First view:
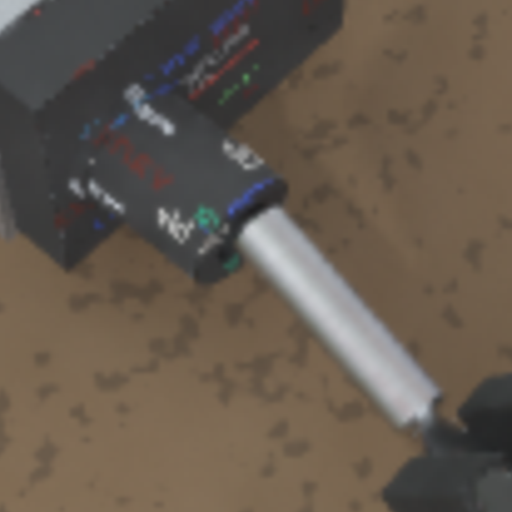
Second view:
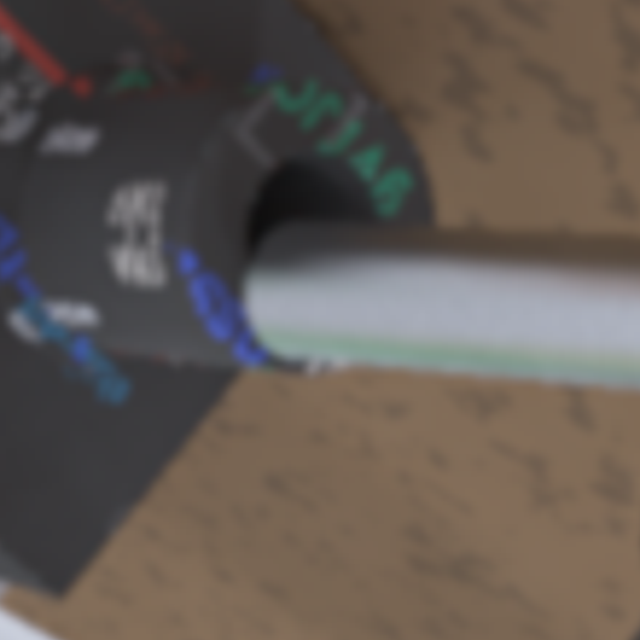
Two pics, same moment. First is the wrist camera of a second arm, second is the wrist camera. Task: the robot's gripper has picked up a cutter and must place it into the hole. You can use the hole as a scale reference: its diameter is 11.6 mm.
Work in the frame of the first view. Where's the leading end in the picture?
(254, 224)
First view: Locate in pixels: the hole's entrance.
(243, 233)
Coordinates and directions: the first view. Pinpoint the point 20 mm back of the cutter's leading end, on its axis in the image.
(335, 316)
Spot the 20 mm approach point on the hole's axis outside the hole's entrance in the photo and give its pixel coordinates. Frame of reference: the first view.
(336, 307)
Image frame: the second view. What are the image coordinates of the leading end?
(290, 288)
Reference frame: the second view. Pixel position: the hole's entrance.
(318, 228)
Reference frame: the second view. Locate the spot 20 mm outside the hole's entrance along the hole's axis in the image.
(488, 236)
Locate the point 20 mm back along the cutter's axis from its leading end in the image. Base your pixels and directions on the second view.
(503, 302)
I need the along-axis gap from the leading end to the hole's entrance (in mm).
2.4
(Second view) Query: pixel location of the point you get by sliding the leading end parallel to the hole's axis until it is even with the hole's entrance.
(271, 286)
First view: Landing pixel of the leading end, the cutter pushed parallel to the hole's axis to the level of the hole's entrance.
(243, 215)
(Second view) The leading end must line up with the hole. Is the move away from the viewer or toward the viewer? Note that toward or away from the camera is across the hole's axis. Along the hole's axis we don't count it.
away
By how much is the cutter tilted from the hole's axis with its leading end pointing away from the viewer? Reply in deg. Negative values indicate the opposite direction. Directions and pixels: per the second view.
-10
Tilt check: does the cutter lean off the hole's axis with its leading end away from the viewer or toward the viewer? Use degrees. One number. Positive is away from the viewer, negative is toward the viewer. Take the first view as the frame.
-3
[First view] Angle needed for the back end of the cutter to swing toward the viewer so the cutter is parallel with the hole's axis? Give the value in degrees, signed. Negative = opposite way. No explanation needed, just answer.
3
